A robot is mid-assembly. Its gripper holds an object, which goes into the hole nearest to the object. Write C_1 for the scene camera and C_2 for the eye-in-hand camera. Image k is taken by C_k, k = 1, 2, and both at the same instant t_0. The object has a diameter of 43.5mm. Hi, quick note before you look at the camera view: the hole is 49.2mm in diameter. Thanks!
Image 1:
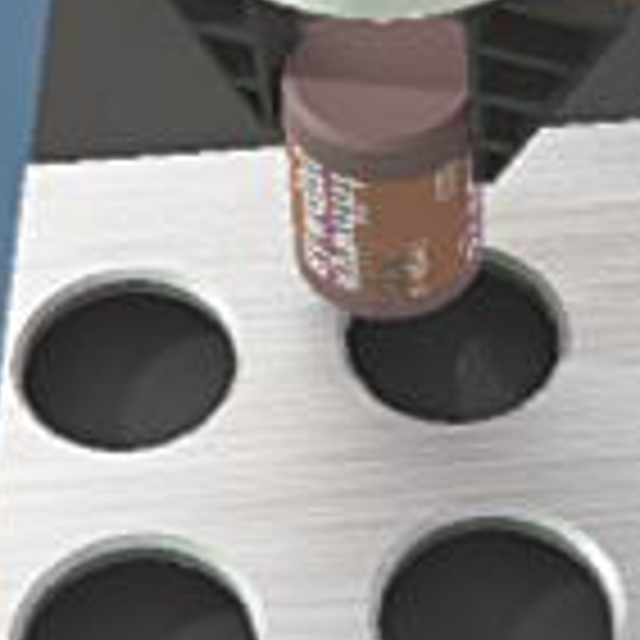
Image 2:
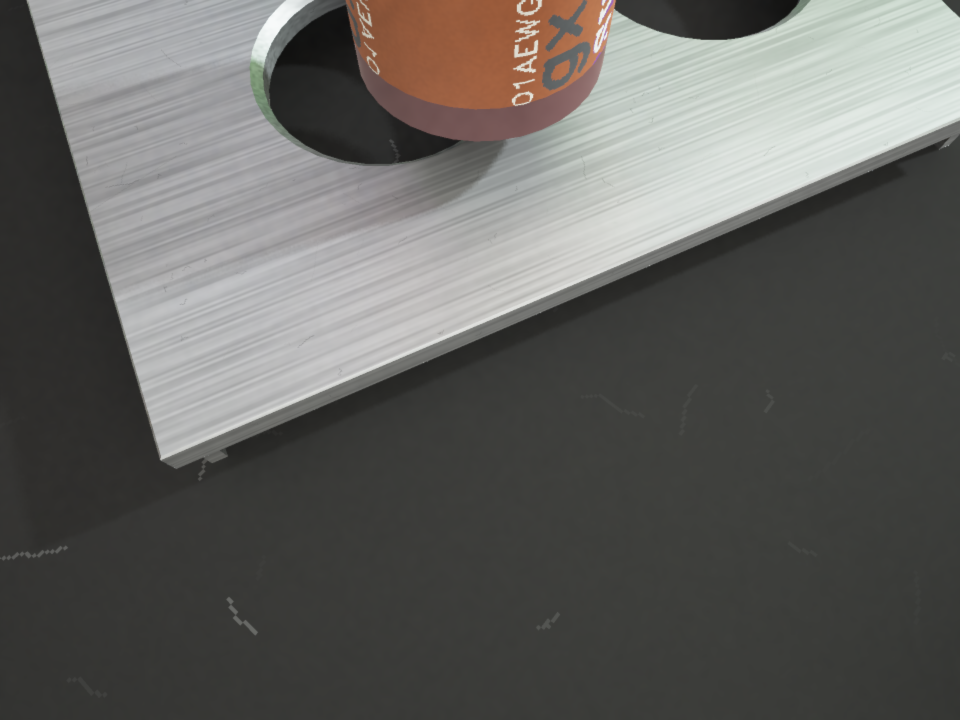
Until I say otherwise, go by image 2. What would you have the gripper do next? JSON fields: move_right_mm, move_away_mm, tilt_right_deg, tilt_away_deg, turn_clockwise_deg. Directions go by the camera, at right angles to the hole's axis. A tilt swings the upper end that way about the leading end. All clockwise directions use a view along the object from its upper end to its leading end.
{"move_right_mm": -18.2, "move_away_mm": 12.1, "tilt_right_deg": 0, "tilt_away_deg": -3, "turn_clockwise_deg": 0}
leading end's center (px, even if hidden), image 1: x=388, y=247
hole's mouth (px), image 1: x=453, y=331
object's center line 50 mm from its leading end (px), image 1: x=383, y=98
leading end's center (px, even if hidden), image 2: x=480, y=57
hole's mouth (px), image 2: x=383, y=57
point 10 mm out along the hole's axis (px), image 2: x=376, y=15
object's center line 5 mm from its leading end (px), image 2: x=480, y=33
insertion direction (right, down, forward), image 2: [0.00, 0.38, 0.92]
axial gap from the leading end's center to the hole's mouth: 9.9 mm
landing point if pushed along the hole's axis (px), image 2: x=480, y=97
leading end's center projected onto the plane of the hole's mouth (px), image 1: x=388, y=276
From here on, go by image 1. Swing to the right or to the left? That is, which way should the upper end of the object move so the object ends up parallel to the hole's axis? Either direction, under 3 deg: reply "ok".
ok
